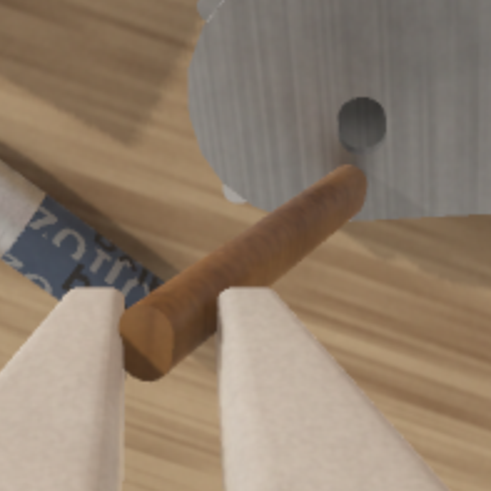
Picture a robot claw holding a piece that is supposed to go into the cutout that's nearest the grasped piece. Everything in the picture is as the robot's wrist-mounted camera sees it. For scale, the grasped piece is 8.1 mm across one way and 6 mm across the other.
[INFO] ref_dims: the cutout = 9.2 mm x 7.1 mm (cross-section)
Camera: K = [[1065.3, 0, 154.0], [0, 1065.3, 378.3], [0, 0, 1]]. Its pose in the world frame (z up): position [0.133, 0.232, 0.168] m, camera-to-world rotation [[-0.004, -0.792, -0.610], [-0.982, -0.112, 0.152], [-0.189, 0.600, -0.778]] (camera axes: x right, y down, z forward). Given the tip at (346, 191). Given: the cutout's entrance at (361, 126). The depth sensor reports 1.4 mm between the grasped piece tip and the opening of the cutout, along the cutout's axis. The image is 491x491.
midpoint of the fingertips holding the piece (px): (170, 322)
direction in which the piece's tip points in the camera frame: [0.43, -0.35, 0.83]
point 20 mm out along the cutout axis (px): (356, 188)
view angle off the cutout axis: 24°
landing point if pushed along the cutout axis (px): (347, 186)
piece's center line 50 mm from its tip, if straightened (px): (325, 390)
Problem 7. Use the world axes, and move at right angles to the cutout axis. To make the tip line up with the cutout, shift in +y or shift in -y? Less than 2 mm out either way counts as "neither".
neither
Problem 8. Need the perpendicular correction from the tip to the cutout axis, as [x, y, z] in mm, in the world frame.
[10.0, -1.1, 0.0]
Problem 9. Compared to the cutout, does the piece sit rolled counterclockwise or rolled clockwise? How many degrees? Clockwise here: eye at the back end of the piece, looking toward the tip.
clockwise, 10°
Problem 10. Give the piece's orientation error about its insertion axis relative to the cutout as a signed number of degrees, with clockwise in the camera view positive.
10°
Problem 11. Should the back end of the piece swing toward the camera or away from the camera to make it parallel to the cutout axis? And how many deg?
away, 14°
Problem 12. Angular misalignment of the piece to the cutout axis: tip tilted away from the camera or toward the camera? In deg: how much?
away, 14°
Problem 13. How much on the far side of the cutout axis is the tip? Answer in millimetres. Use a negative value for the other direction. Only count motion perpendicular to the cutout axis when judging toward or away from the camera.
+10
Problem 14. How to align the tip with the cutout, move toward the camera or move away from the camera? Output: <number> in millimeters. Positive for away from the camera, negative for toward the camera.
-10
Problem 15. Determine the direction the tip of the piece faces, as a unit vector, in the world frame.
[-0.23, -0.25, -0.94]
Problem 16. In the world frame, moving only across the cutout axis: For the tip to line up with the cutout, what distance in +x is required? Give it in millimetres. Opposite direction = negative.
+10
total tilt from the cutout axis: 20°
